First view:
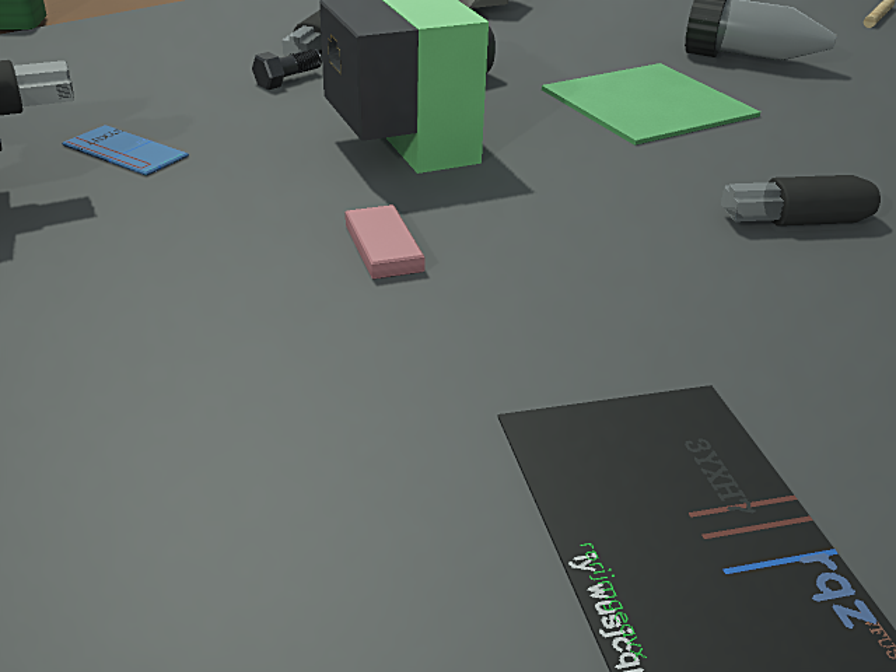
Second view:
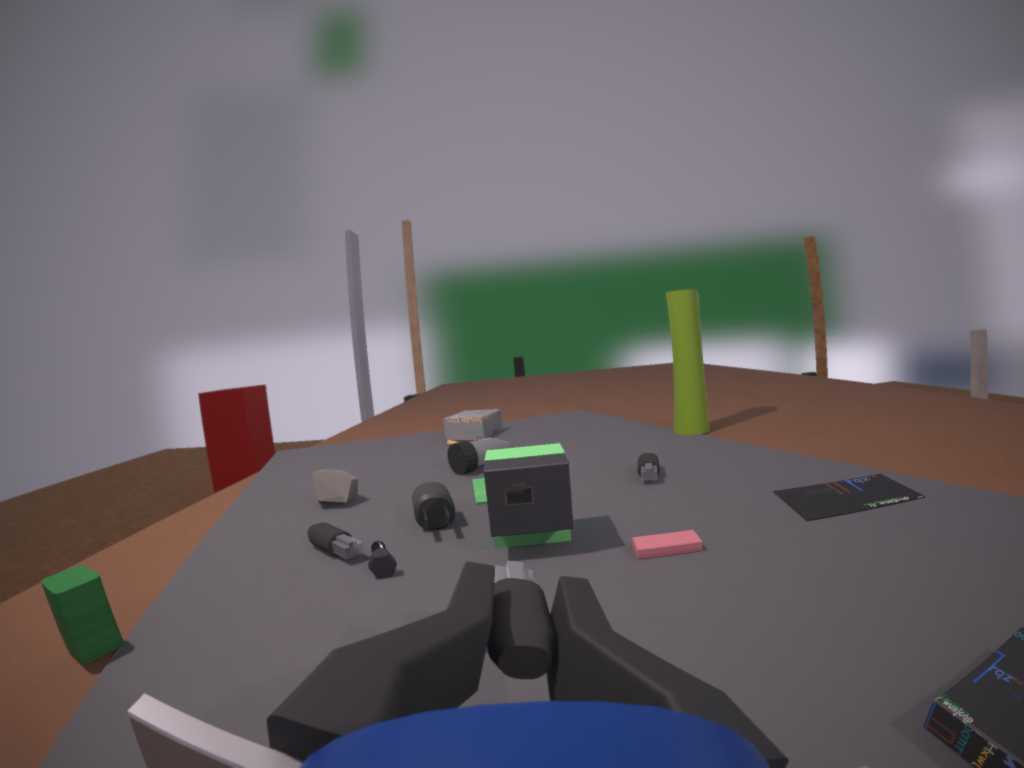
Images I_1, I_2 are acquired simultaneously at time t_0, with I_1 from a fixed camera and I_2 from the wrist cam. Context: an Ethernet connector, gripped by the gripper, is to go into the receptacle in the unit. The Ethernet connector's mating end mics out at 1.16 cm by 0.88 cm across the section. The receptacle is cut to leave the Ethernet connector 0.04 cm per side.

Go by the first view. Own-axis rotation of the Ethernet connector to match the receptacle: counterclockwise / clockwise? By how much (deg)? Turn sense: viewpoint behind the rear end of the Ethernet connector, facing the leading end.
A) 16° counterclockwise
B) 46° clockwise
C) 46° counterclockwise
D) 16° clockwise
A
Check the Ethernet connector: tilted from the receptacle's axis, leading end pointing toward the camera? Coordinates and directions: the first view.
No
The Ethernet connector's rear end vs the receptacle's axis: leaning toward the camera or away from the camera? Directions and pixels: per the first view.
Toward
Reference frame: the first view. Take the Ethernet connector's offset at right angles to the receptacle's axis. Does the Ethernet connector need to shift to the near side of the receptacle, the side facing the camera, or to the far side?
near
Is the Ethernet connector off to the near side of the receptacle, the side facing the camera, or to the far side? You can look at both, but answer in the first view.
far
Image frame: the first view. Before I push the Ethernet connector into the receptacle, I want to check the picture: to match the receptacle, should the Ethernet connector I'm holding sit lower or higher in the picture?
lower
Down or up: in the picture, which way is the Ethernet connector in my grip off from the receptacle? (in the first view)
up
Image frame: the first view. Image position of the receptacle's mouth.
(334, 56)
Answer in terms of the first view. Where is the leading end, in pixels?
(69, 80)
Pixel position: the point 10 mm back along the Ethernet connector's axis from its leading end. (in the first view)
(34, 84)
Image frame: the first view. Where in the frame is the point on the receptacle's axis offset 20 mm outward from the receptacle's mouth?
(275, 62)
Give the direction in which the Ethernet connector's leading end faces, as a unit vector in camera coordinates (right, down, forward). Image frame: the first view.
[0.90, -0.22, 0.39]
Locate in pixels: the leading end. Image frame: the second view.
(512, 576)
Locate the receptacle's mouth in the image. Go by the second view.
(519, 496)
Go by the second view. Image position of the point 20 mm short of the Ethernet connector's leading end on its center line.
(516, 607)
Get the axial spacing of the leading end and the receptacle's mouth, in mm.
83.3
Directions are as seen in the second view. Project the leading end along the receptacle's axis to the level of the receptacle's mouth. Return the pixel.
(510, 497)
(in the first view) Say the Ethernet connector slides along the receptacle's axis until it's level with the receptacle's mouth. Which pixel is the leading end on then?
(330, 52)
